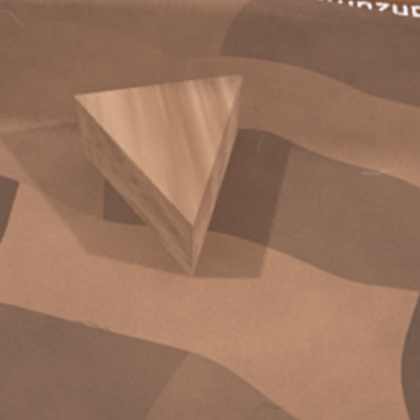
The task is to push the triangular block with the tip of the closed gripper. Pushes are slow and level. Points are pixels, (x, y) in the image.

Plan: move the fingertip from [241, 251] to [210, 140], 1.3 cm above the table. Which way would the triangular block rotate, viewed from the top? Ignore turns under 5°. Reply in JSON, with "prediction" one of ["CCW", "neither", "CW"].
{"prediction": "CCW"}

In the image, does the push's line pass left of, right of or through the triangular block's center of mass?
Right of it

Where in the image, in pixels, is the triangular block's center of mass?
[170, 156]
